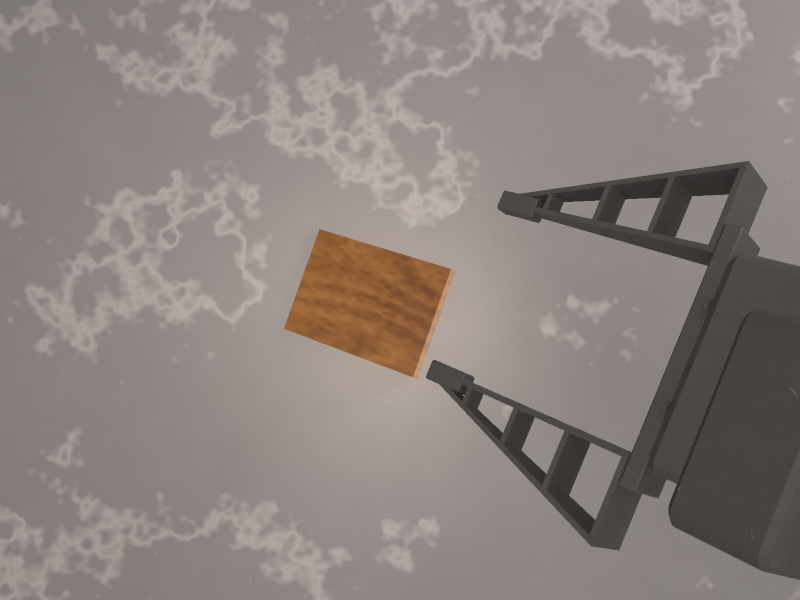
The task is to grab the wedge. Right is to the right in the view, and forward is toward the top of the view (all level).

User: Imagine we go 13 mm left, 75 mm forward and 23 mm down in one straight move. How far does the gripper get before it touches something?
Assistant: About 13 mm
